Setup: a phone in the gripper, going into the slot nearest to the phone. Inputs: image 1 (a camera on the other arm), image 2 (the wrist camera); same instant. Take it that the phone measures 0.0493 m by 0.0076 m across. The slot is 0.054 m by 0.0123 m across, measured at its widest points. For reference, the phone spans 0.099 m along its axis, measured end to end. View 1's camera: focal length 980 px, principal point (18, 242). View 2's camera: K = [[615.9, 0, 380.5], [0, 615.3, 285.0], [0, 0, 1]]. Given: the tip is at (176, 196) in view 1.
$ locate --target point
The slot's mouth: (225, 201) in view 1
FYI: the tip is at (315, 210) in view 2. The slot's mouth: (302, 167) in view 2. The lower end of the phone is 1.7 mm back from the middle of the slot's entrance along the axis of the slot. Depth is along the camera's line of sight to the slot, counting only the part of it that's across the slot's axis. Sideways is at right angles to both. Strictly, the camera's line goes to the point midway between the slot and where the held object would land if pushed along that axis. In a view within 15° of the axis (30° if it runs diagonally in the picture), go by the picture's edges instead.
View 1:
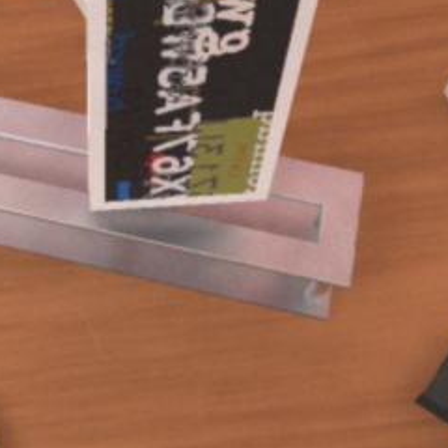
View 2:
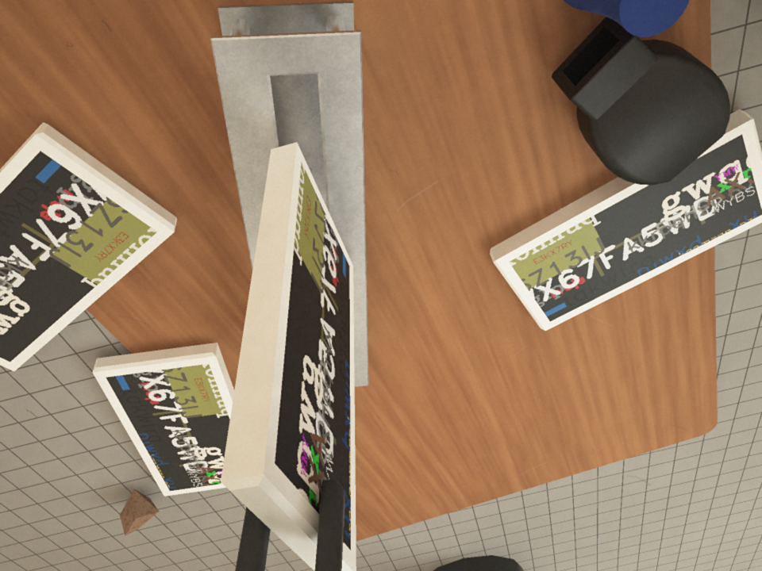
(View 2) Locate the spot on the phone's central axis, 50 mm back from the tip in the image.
(308, 339)
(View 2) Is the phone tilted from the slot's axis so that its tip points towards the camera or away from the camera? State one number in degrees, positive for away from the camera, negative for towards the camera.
-4.8
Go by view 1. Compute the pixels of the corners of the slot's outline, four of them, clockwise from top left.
(137, 164), (323, 204), (318, 241), (128, 199)
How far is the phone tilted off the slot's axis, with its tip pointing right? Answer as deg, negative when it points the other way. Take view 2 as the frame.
4.5
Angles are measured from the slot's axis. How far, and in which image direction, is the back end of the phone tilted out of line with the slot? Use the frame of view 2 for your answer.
4.5° to the left
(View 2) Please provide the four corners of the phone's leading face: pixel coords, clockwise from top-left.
(277, 149), (294, 144), (348, 261), (333, 265)
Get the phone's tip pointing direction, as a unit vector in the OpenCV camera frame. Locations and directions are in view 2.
[-0.04, -0.72, 0.69]
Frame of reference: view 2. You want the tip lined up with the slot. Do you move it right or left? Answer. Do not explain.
Left
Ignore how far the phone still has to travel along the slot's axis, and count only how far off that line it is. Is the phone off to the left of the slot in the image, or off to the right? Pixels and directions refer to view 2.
It's off to the right.
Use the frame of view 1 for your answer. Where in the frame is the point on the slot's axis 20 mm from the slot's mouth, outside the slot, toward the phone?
(239, 165)
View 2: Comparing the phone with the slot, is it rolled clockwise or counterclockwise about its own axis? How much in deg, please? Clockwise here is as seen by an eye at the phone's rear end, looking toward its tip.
Counterclockwise, 16.5°
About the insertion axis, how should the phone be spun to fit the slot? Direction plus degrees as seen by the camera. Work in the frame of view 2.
CW 16.5°
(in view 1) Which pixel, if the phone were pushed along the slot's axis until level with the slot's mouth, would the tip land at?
(175, 199)
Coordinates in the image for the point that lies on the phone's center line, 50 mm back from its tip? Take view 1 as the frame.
(190, 78)
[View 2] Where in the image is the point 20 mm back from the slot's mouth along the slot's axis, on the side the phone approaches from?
(304, 206)
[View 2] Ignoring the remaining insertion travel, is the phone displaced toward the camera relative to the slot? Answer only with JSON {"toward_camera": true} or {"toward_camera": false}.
{"toward_camera": false}
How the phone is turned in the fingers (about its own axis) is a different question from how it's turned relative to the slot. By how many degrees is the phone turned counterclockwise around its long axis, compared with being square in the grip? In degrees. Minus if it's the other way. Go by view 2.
16.1
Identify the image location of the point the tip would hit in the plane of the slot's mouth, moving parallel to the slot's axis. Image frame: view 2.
(315, 207)
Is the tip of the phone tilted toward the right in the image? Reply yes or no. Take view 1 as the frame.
yes
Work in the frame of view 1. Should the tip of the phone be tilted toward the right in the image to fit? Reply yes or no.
no
